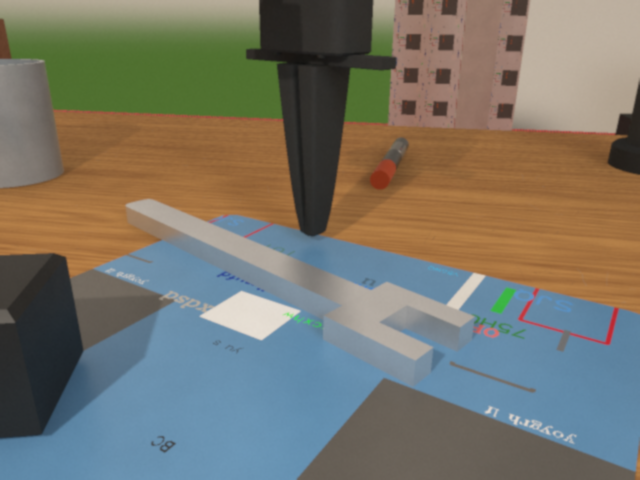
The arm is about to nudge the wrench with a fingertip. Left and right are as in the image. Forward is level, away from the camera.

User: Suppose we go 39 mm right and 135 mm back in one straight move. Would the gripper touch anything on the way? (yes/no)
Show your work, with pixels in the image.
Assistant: Path of the gripper's tip: (313, 233) to (409, 360)
Height above the table: 6 mm to 6 mm
After 76 mm, a finger hits the wrench at (354, 283).
Answer: yes
